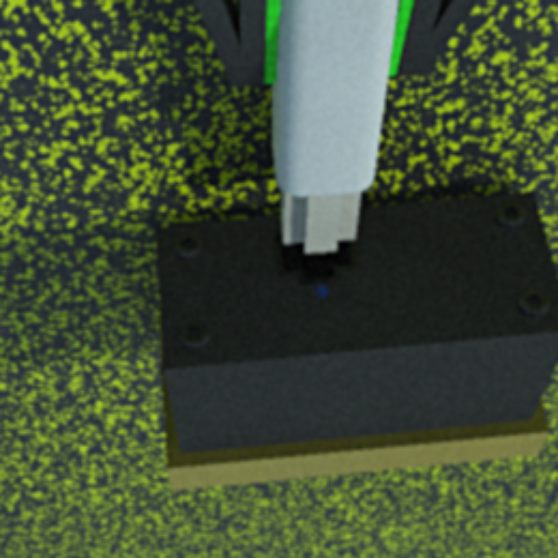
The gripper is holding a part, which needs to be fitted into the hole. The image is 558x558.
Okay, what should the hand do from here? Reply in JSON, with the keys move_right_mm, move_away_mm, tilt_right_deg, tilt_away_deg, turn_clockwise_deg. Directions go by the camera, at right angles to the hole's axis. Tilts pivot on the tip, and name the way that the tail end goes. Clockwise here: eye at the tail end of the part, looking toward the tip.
{"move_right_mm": 0.0, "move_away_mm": 0.0, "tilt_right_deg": -1, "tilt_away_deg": -1, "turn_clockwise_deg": -1}

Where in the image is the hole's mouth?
(316, 252)

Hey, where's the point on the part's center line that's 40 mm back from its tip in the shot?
(332, 16)

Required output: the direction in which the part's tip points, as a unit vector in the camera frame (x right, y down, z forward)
[0.02, 0.45, 0.89]

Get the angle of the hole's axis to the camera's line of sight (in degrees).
38°

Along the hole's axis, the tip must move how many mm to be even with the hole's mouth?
6.6 mm

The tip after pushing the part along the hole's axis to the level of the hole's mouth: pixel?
(316, 252)
